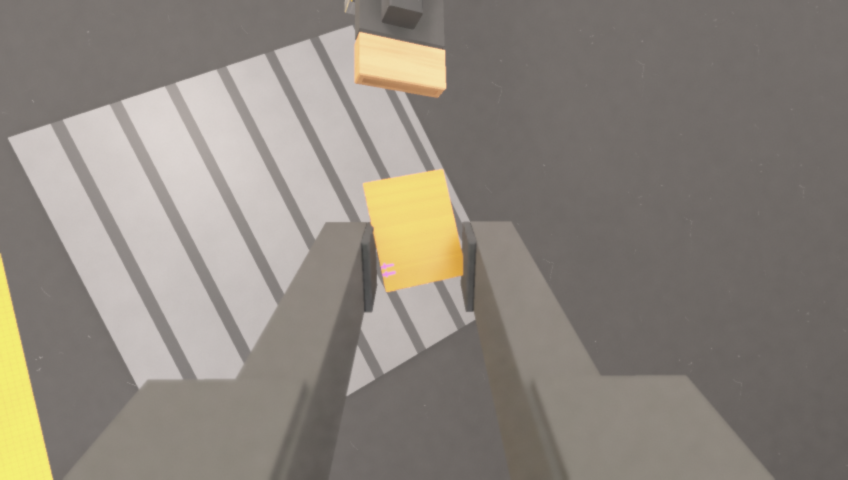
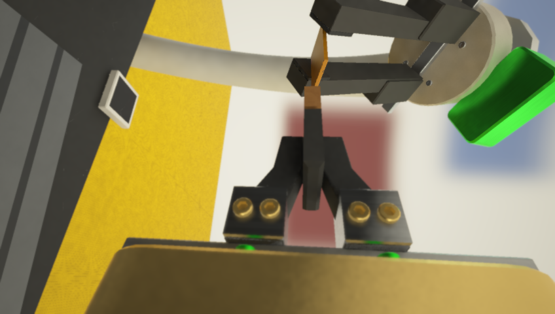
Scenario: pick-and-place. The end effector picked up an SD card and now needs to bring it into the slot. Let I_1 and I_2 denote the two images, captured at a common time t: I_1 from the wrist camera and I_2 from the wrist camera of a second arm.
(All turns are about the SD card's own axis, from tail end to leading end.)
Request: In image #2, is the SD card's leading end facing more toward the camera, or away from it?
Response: toward
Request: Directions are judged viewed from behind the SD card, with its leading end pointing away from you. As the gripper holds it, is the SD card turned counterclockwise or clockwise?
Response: clockwise
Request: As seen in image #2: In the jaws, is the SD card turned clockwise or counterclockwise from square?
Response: counterclockwise
